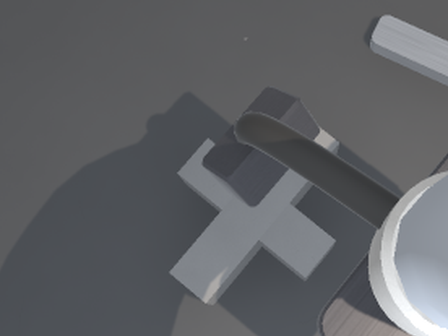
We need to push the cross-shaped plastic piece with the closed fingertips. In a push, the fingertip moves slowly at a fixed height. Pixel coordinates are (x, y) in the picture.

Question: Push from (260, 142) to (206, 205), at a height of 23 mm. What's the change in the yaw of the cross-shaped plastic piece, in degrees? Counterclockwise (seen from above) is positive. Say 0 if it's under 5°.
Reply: 33
